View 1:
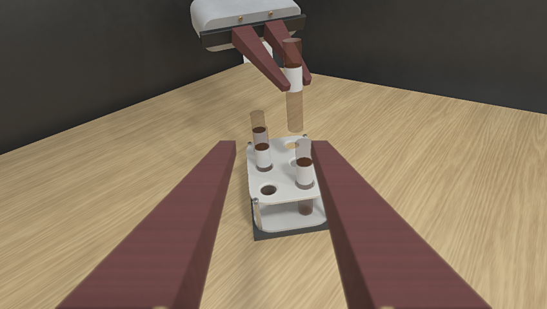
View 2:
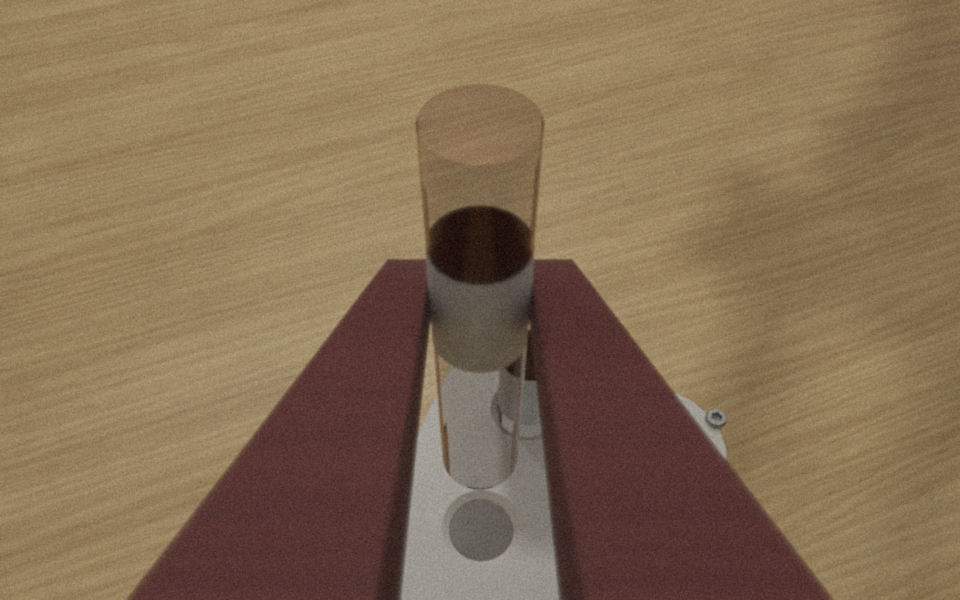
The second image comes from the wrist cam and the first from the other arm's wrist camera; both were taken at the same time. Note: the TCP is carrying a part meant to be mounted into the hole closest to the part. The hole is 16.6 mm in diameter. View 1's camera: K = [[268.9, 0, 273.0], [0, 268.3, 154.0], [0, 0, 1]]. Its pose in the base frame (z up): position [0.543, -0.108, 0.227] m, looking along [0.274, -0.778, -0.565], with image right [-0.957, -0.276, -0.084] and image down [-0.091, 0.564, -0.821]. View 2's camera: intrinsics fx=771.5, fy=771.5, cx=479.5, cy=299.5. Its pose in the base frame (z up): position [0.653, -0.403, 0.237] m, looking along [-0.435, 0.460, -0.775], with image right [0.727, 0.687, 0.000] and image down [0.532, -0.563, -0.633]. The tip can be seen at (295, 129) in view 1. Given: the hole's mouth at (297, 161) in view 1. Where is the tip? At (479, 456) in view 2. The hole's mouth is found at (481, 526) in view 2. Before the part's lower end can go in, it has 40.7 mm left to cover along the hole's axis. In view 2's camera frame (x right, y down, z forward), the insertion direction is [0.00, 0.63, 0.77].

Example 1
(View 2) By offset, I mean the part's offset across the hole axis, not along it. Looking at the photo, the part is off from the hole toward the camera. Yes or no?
Yes
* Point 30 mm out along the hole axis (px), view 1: (296, 138)
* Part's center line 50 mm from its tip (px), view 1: (293, 82)
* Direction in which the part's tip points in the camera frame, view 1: [0.08, 0.82, 0.56]
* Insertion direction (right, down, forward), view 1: [0.08, 0.82, 0.56]
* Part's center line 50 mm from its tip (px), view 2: (479, 309)
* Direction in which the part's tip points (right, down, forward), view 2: [0.00, 0.63, 0.77]
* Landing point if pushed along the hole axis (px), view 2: (479, 533)
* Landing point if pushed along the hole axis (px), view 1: (297, 160)
